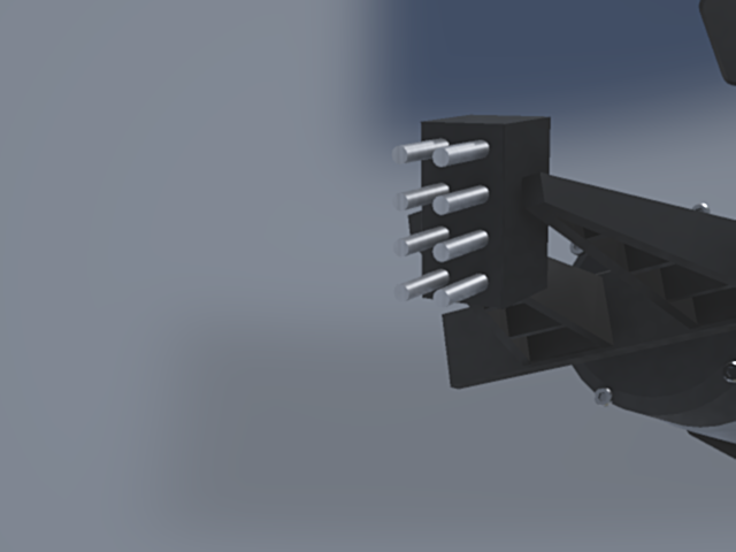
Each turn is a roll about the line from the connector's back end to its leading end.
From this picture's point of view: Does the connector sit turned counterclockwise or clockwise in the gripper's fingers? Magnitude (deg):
Clockwise, 20°
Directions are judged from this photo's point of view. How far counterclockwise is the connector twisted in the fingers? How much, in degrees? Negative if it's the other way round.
-20
